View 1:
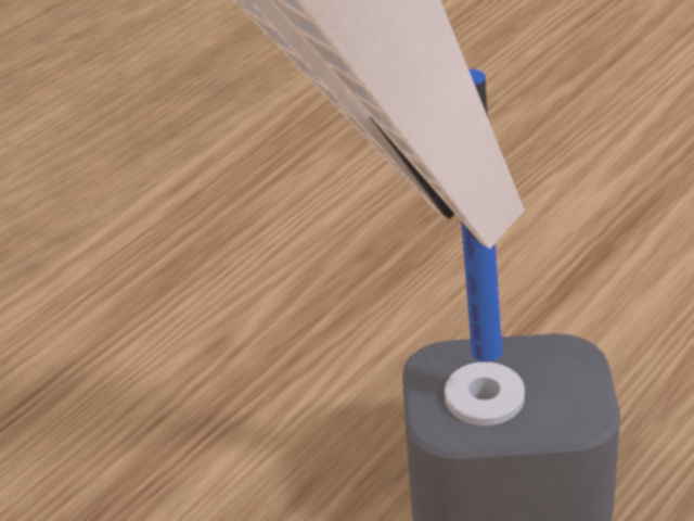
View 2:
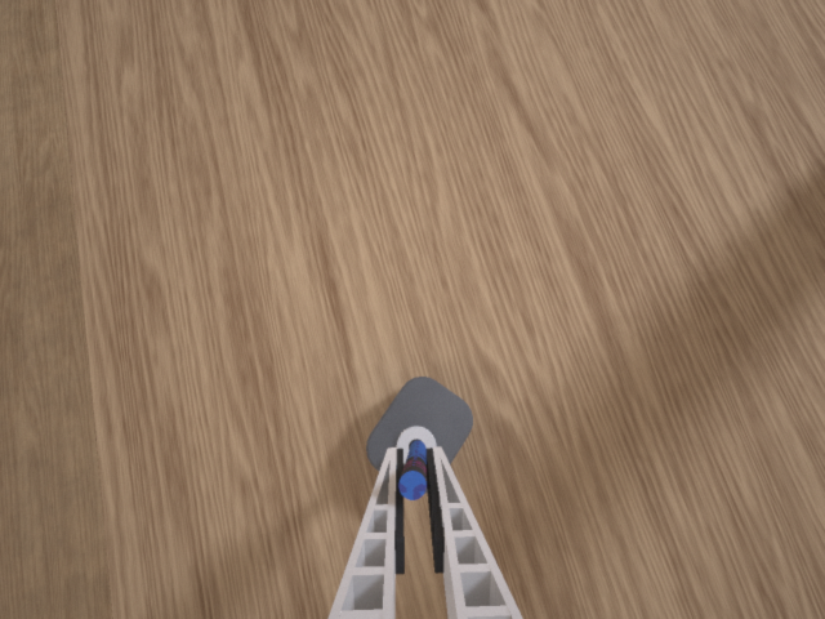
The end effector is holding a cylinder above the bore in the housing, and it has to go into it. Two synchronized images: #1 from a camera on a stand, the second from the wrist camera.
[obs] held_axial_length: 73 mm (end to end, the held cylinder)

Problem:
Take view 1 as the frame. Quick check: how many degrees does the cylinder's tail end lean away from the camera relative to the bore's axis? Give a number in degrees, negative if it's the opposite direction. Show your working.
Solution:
Leading end at (486, 351)
30 mm back along its center line: (479, 249)
If it were straight, that would be at (485, 252)
The difference has a component of 3.3 px farther from the camera
At about 2.87 px/mm, that's 3.3 / 2.87 = 1.1 mm
Its tail end leans asin(1.1 / 30) = 2° that way, so its leading end points closer to the camera
Answer: +2
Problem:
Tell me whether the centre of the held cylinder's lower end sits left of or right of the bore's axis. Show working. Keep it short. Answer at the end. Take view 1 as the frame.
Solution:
Leading end at (486, 351), bore at (484, 388)
Gap along the axis ≈ 11.9 mm
Pushed straight in, it lands at (487, 387)
Its miss has a component of 2.9 px right
Scale that way ≈ 4.2 px/mm
Offset = 2.9 / 4.2 = 0.7 mm
Answer: Right
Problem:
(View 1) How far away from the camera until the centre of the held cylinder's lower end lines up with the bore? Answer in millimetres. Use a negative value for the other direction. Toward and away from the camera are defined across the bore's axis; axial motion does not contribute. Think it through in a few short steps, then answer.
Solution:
Leading end at (486, 351), bore at (484, 388)
Gap along the axis ≈ 11.9 mm
Pushed straight in, it lands at (487, 387)
Its miss has a component of 0.7 px farther from the camera
Scale that way ≈ 2.97 px/mm
Offset = 0.7 / 2.97 = 0.2 mm
Answer: -0.2
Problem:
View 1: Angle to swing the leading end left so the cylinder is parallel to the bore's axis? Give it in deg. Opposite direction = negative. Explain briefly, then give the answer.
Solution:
Leading end at (486, 351)
30 mm back along its center line: (479, 249)
If it were straight, that would be at (485, 252)
The difference has a component of 5.4 px left
At about 4.57 px/mm, that's 5.4 / 4.57 = 1.2 mm
Its tail end leans asin(1.2 / 30) = 2° that way, so its leading end points right
Answer: +2
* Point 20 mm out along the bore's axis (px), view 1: (483, 326)
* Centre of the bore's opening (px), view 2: (416, 447)
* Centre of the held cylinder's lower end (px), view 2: (418, 448)
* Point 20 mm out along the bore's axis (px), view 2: (418, 452)
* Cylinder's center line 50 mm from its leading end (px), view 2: (415, 469)
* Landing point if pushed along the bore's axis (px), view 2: (417, 445)
